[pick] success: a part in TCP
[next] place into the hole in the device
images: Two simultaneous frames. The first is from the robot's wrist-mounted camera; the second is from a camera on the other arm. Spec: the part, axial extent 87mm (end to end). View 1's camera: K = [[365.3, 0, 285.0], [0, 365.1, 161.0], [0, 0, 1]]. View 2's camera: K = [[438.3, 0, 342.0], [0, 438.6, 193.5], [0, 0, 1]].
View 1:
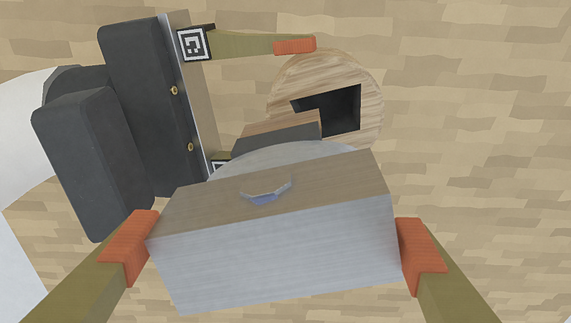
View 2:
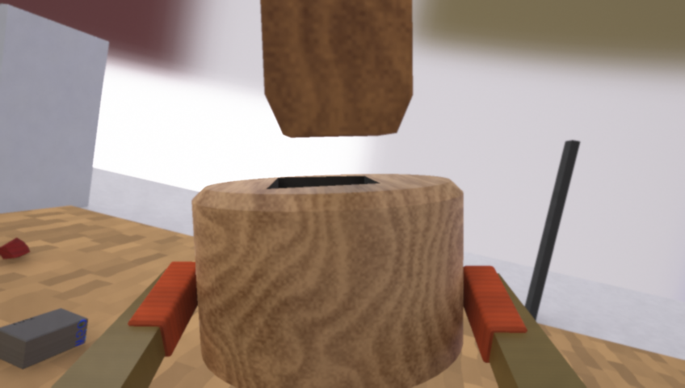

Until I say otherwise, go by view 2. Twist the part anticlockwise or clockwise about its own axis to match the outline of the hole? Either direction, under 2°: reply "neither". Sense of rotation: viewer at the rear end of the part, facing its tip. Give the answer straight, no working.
neither

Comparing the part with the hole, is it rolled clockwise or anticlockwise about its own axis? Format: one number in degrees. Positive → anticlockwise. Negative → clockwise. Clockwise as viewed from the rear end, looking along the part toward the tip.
-1

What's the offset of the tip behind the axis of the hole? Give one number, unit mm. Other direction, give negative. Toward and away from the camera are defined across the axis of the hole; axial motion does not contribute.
-20.4

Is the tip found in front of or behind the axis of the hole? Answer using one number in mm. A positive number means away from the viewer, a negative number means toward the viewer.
-20.4

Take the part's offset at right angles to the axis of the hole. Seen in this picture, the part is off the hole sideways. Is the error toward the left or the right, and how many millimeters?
Toward the right, 3.1 mm

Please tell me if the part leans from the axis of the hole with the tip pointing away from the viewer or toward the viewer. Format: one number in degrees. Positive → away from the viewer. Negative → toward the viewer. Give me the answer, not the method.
0

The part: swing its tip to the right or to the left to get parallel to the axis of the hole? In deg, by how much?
0°
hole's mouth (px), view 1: [329, 114]
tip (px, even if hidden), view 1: [287, 134]
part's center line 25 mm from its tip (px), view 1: [285, 156]
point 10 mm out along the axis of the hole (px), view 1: [331, 121]
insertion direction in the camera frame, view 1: [0.04, -0.41, 0.91]
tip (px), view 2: [337, 136]
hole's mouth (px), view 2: [322, 180]
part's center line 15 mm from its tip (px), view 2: [334, 47]
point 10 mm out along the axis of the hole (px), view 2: [321, 135]
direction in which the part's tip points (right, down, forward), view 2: [0.03, 0.99, 0.11]
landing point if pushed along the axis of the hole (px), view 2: [338, 188]
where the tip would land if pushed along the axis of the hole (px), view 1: [288, 128]
